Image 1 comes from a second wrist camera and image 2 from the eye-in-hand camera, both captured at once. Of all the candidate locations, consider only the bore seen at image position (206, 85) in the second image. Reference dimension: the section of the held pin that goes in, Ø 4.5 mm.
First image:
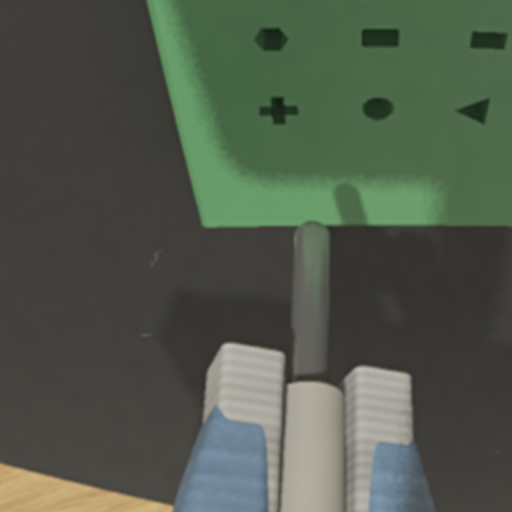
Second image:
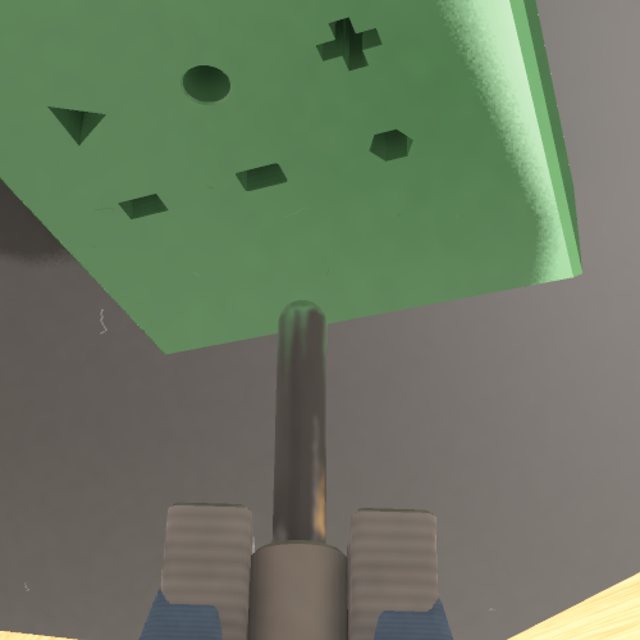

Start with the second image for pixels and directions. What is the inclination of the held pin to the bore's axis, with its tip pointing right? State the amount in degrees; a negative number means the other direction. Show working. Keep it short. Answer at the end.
Tip at (302, 304)
30 mm back along its center line: (297, 621)
If it were straight, that would be at (292, 617)
The difference has a component of 6.7 px right
At about 12.36 px/mm, that's 6.7 / 12.36 = 0.5 mm
Its back end leans asin(0.5 / 30) = 1° that way, so its tip points left
=> -1
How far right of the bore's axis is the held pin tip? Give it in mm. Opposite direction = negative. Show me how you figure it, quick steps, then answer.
Tip at (302, 304), bore at (206, 85)
Gap along the axis ≈ 25.7 mm
Pushed straight in, it lands at (309, 94)
Its miss has a component of 103.4 px right
Scale that way ≈ 9.78 px/mm
Offset = 103.4 / 9.78 = 10.6 mm
=> 10.6
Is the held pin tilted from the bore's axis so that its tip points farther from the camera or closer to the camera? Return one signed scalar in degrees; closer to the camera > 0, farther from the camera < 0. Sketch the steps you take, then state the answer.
If it were straight, the held pin would be seen about 56° from end-on
It's seen about 57° from end-on
Its back end leans 57 - 56 = 1° farther from the camera, so its tip points closer to the camera
=> 1
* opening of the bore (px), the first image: (377, 109)
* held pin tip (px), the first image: (312, 224)
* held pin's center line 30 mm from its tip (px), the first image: (307, 441)
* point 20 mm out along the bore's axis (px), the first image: (383, 211)
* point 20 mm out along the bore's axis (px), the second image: (192, 245)
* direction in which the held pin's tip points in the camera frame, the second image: [0.01, -0.92, 0.38]
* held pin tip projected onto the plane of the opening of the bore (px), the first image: (314, 88)
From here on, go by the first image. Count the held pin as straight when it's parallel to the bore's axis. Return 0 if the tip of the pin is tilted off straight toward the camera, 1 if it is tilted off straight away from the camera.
1
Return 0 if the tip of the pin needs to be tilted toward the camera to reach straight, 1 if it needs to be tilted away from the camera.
0
